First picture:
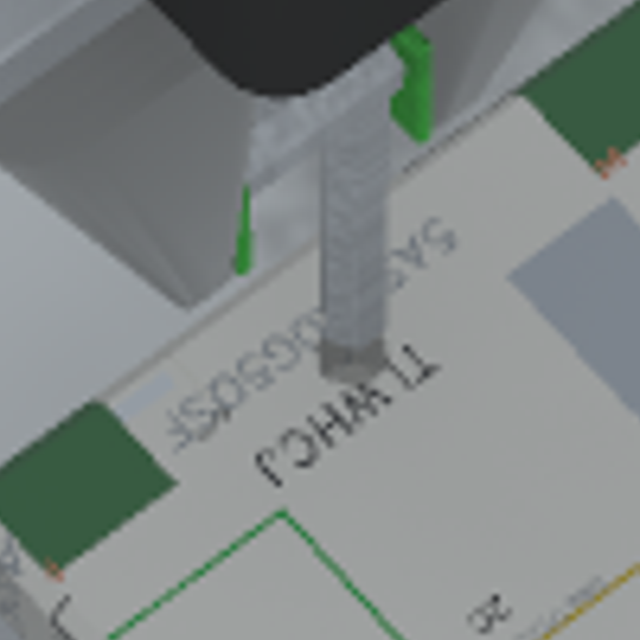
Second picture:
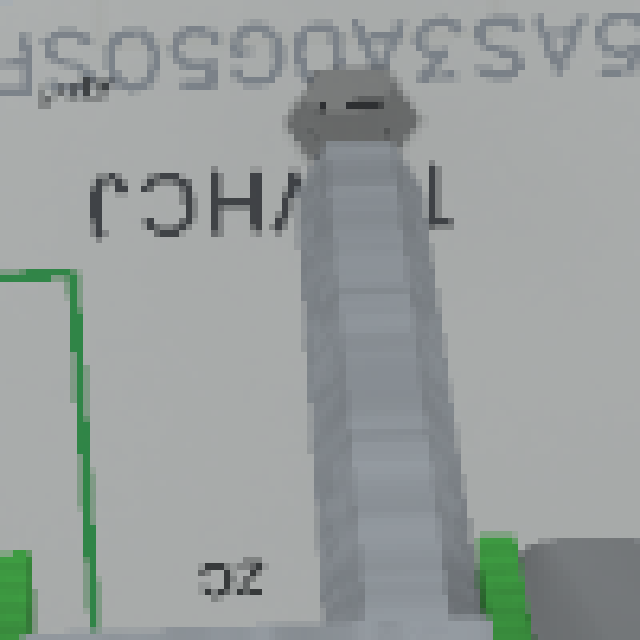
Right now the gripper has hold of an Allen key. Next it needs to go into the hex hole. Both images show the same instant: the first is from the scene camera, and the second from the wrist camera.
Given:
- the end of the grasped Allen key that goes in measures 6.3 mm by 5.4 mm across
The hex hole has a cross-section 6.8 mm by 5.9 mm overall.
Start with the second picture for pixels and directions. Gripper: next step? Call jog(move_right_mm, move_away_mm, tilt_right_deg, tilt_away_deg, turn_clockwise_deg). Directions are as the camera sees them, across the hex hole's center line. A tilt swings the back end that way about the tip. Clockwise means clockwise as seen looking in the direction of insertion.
jog(0.0, -0.2, 0, 0, 0)
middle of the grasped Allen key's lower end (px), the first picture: (353, 321)
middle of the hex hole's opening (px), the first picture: (351, 353)
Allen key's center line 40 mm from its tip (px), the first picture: (354, 86)
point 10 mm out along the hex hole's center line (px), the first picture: (352, 299)
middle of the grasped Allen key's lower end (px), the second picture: (358, 186)
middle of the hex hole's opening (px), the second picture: (352, 125)
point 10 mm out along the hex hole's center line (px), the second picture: (362, 218)
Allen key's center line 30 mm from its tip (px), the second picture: (393, 528)
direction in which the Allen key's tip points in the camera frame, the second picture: [-0.02, -0.45, 0.89]
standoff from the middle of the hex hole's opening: 6 mm
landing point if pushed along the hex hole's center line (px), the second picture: (353, 128)
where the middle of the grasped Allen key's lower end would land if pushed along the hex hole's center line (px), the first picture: (353, 355)
